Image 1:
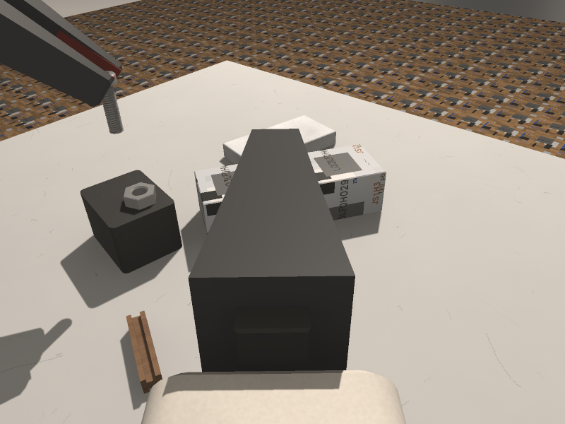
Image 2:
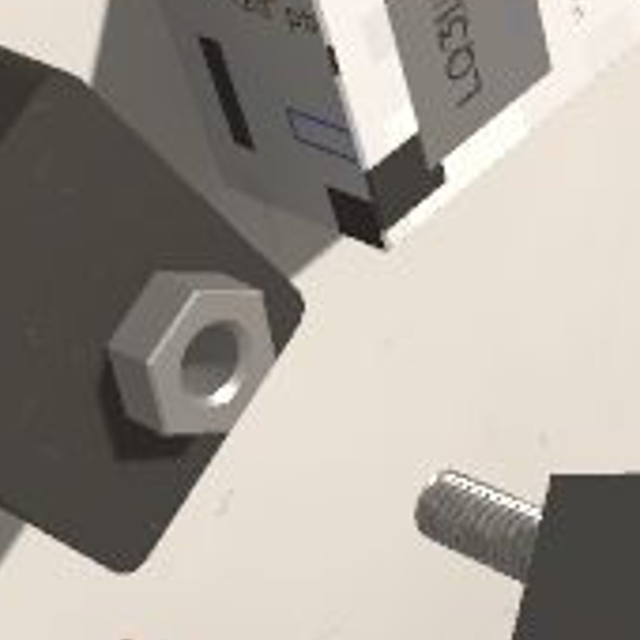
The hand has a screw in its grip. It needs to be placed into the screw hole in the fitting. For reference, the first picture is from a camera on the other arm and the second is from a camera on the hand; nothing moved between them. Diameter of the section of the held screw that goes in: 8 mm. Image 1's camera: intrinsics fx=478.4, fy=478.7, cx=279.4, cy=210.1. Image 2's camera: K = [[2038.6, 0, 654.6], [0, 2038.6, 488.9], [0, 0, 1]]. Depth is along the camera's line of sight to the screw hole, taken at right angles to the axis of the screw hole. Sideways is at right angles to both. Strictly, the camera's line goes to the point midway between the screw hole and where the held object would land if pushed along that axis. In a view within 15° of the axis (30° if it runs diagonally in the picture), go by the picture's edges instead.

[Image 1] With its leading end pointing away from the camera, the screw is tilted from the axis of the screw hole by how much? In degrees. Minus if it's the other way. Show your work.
If it were straight, the screw would be seen about 66° from end-on
It's seen about 67° from end-on
Its back end leans 67 - 66 = 1° farther from the camera, so its leading end points closer to the camera
Final answer: -1
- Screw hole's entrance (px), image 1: [139, 190]
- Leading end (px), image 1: [116, 131]
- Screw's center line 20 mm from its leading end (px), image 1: [108, 97]
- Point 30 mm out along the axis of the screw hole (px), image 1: [128, 147]
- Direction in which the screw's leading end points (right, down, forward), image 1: [0.03, 0.83, 0.56]
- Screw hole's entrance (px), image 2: [215, 363]
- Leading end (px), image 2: [438, 503]
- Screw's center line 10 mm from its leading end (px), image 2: [509, 534]
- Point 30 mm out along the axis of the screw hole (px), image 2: [399, 450]
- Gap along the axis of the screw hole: 40.3 mm
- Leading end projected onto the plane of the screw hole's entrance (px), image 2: [185, 380]
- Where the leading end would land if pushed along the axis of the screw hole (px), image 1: [131, 191]

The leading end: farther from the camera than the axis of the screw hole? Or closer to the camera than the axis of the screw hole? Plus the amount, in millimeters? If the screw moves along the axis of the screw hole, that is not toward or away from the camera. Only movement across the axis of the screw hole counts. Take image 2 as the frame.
Closer, 3.3 mm

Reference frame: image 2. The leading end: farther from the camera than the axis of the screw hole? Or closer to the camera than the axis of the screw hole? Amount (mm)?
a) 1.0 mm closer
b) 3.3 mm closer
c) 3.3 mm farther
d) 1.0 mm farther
b
